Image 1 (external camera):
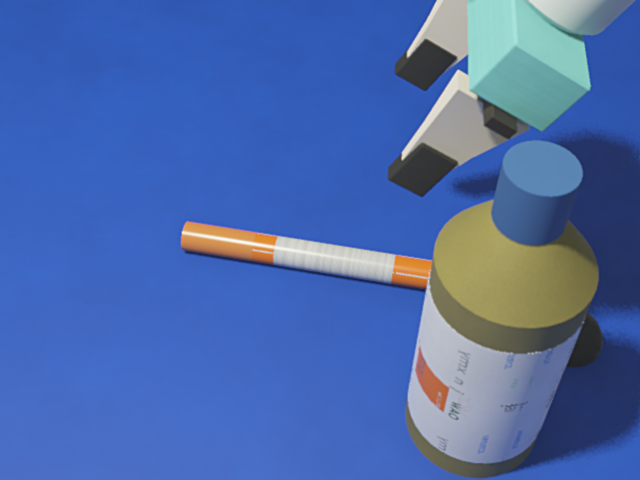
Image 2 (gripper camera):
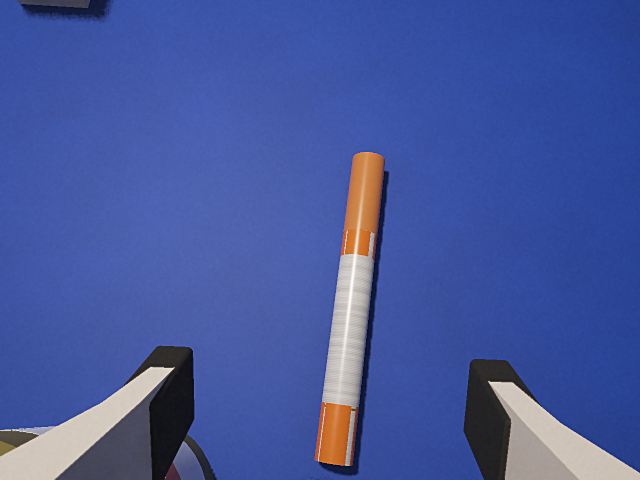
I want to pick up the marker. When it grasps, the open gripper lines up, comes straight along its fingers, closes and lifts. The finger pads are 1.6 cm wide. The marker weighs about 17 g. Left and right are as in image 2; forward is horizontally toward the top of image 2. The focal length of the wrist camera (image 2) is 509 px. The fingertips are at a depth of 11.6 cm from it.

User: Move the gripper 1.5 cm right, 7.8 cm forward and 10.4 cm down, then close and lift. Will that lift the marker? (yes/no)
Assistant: yes
